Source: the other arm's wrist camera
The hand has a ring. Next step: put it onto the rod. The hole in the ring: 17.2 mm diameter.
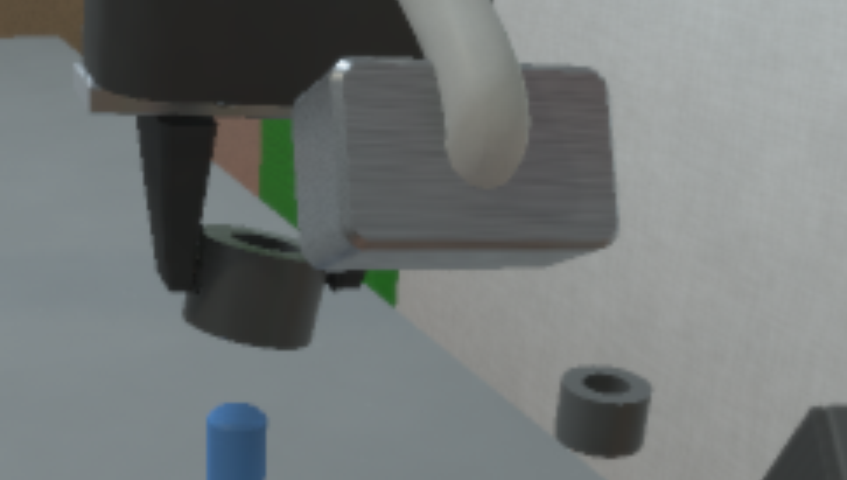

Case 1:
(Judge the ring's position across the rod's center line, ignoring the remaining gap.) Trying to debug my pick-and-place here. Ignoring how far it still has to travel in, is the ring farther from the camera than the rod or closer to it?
Farther
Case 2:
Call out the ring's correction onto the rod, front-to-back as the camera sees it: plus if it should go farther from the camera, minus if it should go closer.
-5 mm
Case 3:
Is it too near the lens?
No
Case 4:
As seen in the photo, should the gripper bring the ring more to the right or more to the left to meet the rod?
It should bring it more to the left.
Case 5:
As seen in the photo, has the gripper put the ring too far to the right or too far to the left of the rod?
It has put it too far to the right.
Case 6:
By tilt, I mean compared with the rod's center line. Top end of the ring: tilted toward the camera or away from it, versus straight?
Away
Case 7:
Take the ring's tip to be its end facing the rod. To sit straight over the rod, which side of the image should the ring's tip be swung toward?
Right
